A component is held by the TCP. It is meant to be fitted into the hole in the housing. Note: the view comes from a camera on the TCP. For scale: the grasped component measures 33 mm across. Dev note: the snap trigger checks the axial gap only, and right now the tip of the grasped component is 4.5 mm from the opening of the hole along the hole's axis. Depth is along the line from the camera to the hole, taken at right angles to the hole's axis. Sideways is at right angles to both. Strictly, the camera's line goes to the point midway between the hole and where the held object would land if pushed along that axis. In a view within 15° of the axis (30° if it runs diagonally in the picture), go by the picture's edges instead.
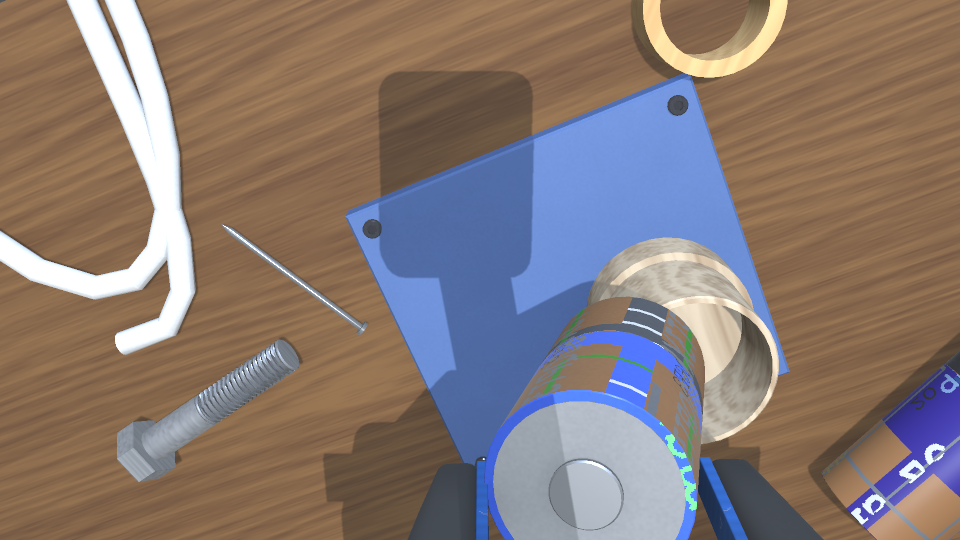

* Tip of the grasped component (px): [627, 369]
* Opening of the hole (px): [696, 373]
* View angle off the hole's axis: 28.7°
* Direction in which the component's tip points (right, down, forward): [0.27, -0.20, 0.94]
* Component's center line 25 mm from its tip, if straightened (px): [647, 424]
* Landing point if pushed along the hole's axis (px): [624, 360]

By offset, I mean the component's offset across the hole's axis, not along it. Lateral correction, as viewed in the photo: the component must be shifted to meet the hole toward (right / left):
Right

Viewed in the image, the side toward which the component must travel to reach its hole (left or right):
Right

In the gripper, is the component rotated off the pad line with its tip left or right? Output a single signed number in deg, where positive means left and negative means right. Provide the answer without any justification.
-14.9

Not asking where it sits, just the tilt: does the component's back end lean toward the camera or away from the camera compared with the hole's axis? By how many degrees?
12.3° toward

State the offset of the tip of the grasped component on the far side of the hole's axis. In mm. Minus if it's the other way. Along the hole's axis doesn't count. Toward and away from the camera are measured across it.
-9.9
